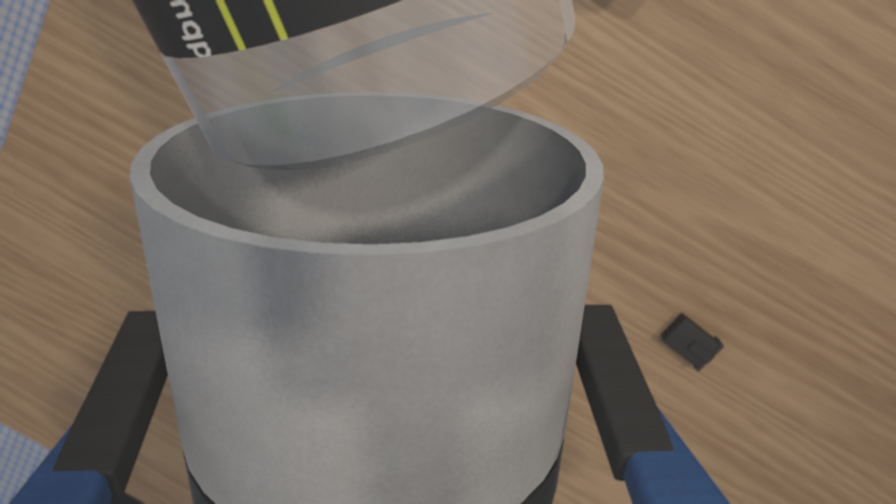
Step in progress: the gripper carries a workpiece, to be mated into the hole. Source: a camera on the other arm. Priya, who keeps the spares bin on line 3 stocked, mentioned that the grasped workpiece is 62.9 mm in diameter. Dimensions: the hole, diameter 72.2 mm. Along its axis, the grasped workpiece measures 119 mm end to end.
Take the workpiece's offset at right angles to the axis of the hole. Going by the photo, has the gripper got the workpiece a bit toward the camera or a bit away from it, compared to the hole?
A bit away from the camera, 2.7 mm.

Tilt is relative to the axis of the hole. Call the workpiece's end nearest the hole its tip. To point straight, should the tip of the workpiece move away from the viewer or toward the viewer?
toward

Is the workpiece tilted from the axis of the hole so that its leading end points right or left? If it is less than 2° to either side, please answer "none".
right
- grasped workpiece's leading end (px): (391, 80)
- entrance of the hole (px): (375, 149)
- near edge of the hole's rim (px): (372, 244)
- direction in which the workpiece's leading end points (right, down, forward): [0.29, 0.80, 0.53]
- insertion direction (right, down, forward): [-0.04, 0.89, 0.46]
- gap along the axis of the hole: 11.4 mm
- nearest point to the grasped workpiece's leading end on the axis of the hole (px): (374, 83)
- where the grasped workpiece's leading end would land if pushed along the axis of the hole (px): (391, 144)
